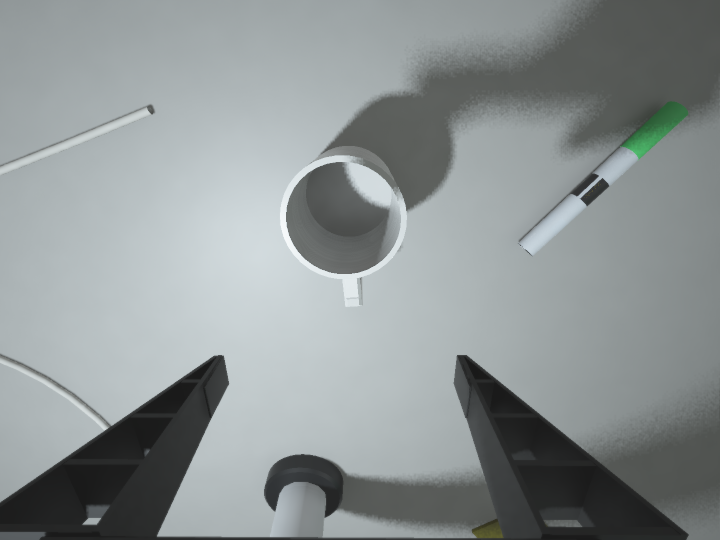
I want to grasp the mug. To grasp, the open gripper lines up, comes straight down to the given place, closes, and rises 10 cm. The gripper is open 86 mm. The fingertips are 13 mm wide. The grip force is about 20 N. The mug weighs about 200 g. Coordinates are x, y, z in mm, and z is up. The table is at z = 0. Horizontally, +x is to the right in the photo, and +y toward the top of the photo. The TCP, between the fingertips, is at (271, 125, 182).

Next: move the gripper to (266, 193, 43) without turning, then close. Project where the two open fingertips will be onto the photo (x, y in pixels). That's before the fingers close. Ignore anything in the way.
(278, 151) and (408, 150)

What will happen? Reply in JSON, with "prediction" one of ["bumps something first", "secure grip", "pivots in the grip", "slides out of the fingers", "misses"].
{"prediction": "slides out of the fingers"}

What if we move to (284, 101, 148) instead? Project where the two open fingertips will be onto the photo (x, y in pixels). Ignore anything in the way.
(284, 364) and (460, 364)

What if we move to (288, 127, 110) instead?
(301, 283) and (454, 283)

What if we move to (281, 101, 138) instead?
(282, 352) and (449, 352)

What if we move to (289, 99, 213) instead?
(260, 495) and (526, 496)

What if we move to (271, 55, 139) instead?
(271, 420) and (424, 420)

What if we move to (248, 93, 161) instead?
(203, 394) and (387, 394)

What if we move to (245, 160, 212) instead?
(65, 331) and (393, 330)

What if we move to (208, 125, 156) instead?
(107, 330) and (299, 330)
